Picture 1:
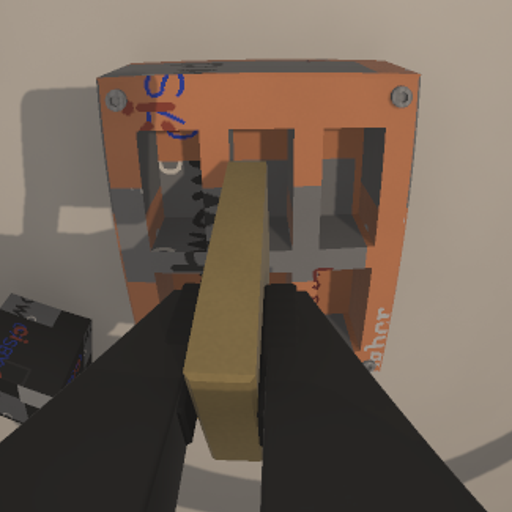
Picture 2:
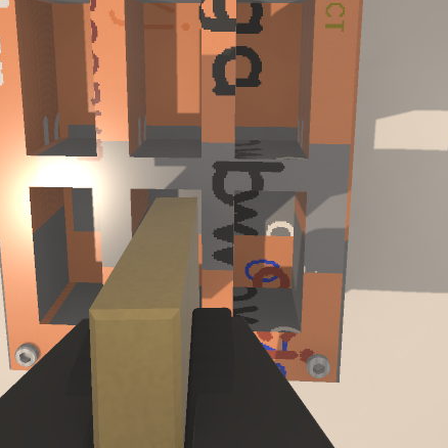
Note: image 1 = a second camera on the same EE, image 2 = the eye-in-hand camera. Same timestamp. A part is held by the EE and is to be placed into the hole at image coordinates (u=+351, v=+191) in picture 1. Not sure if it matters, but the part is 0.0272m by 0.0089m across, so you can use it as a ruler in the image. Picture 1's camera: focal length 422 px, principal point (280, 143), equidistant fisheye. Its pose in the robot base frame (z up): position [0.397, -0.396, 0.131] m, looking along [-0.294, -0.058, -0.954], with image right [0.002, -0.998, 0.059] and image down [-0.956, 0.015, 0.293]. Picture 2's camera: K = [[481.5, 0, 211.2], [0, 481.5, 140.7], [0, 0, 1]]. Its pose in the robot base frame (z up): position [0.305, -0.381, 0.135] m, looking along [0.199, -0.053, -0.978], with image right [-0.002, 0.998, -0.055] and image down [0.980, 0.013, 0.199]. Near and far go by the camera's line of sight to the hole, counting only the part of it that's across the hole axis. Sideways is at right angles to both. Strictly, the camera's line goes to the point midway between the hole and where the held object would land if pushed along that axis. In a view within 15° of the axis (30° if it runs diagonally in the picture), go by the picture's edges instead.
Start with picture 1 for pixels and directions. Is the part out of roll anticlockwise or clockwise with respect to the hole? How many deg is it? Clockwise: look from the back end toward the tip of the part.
anticlockwise, 1°
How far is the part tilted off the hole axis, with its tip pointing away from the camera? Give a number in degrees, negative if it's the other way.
-6
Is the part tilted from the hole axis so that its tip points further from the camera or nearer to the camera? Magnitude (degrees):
nearer, 6°
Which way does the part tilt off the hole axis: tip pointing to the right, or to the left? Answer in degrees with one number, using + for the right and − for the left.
5
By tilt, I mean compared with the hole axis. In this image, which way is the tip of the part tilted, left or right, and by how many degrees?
Right, 5 degrees
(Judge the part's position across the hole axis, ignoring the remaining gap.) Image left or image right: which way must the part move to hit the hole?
Image right
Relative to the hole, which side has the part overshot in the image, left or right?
Left
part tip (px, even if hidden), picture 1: (250, 208)
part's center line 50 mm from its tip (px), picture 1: (233, 381)
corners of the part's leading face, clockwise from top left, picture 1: (231, 163), (263, 162), (266, 249), (238, 249)
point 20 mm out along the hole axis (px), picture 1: (370, 228)
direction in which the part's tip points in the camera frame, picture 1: [0.00, -0.41, 0.91]
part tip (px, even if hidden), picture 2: (178, 257)
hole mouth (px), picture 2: (67, 258)
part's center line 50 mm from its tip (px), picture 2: (148, 393)
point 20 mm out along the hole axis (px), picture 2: (31, 304)
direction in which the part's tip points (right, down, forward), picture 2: [0.00, -0.07, 1.00]
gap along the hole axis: 3.4 mm
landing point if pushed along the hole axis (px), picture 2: (180, 251)
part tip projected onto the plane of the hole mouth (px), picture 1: (250, 203)
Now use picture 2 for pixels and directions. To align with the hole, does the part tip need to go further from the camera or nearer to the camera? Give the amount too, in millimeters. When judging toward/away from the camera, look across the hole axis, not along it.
further, 14.6 mm
